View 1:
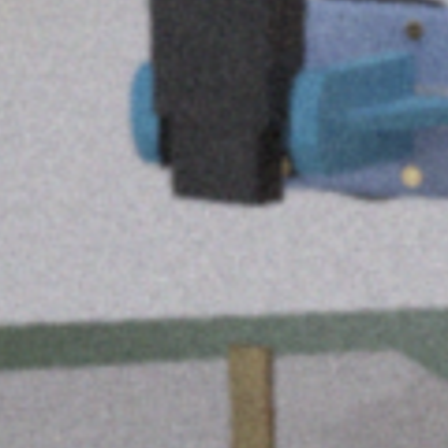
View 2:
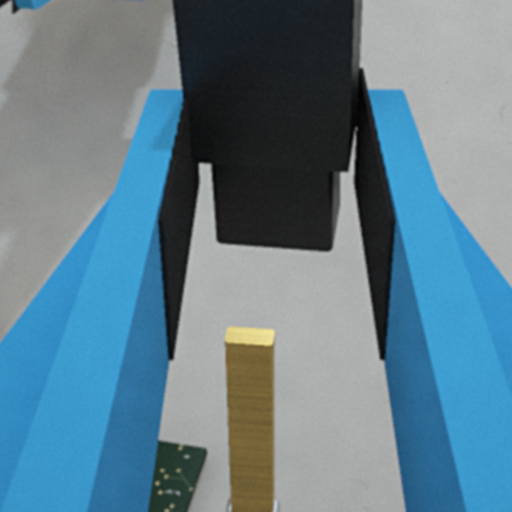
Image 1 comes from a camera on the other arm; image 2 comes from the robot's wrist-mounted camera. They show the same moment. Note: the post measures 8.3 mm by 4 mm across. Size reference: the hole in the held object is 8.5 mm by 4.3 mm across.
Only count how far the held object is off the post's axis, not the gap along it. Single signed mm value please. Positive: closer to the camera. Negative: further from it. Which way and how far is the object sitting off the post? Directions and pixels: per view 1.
-6.6
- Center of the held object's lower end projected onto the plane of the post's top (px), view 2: (279, 357)
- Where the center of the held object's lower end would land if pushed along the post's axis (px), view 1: (232, 338)
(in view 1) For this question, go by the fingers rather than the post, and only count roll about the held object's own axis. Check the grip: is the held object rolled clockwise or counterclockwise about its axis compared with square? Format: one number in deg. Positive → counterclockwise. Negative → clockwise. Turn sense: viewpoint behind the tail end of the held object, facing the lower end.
-9
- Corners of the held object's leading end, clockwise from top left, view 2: (232, 195), (340, 203), (332, 253), (215, 244)
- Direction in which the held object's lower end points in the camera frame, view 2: [0.03, 0.88, 0.47]
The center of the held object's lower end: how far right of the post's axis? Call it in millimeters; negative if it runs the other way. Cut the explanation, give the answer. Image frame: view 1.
-3.4
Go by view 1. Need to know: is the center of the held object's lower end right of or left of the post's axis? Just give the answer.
Left
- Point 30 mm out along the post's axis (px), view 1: (247, 189)
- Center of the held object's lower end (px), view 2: (280, 223)
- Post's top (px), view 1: (250, 345)
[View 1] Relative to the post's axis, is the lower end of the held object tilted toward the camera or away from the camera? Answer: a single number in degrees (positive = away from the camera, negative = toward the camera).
0
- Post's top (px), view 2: (249, 335)
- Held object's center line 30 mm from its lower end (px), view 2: (274, 43)
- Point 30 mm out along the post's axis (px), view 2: (247, 188)
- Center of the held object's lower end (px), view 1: (228, 200)
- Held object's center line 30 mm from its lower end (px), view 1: (229, 37)
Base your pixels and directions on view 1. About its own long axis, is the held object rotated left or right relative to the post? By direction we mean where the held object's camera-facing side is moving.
Left
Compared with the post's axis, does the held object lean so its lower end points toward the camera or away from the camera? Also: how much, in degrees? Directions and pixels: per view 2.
Away, 1°
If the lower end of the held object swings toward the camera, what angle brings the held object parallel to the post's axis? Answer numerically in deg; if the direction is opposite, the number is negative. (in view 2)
+1
